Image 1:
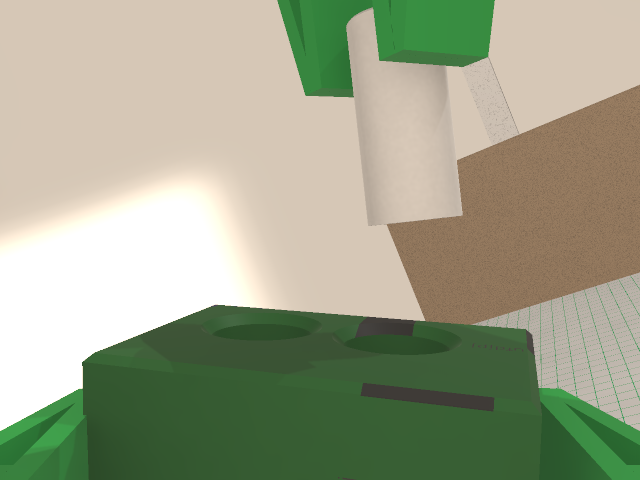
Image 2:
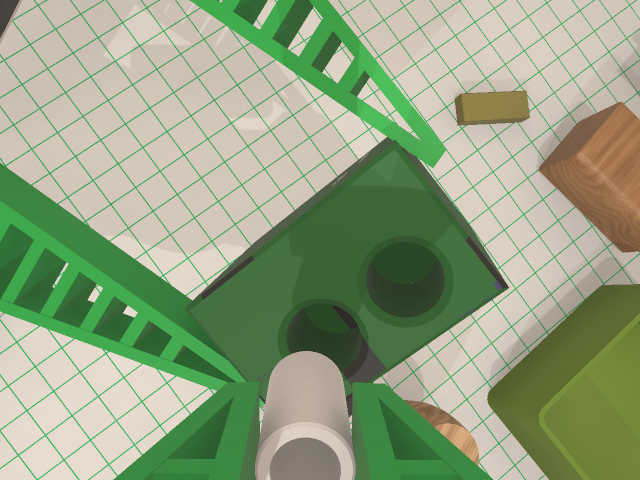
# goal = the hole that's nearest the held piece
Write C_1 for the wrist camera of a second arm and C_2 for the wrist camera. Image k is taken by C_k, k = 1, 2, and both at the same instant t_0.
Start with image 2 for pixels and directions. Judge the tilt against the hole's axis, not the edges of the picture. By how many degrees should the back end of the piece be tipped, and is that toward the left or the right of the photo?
7°, toward the left.
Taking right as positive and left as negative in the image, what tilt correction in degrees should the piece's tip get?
7°
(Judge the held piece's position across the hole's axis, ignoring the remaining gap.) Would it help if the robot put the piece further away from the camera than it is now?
No
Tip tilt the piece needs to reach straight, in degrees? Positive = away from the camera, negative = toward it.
-6°
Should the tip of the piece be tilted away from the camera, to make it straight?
No
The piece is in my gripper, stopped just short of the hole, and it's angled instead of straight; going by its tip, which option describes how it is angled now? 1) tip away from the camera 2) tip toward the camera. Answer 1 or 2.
1
